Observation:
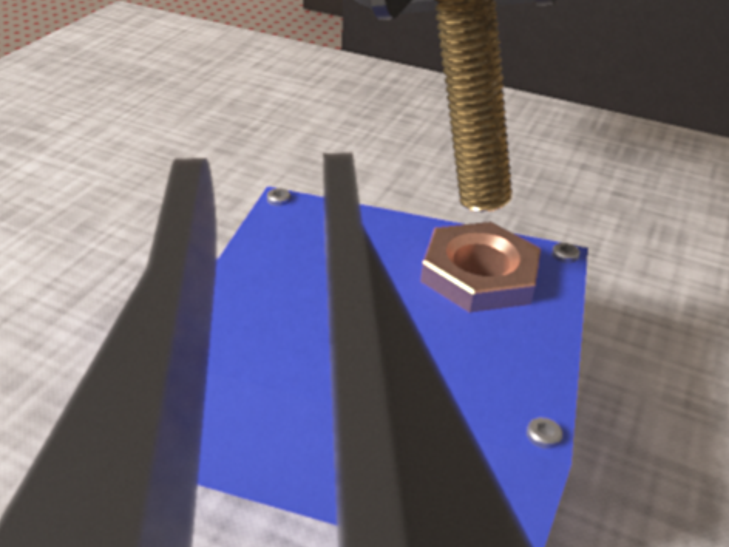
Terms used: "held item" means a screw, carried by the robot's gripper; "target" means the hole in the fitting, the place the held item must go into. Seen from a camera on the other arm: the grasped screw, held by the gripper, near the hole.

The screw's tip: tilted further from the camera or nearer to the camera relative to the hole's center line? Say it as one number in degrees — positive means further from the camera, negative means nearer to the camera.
-1
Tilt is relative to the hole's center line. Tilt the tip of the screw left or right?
Left
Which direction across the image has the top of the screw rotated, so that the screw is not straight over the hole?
Left
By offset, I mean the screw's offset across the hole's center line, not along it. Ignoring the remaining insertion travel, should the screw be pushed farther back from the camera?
Yes.
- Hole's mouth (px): (482, 254)
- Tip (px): (486, 199)
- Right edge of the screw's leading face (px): (512, 198)
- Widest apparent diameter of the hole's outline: 58 px
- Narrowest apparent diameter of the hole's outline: 33 px
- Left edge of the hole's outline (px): (454, 249)
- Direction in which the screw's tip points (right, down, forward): [0.21, 0.83, 0.52]
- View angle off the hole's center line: 54°
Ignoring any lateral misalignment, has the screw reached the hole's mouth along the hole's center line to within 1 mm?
No
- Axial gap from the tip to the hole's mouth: 0.0166 m
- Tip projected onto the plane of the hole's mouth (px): (475, 258)
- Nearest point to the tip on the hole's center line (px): (493, 195)
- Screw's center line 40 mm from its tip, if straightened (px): (516, 27)
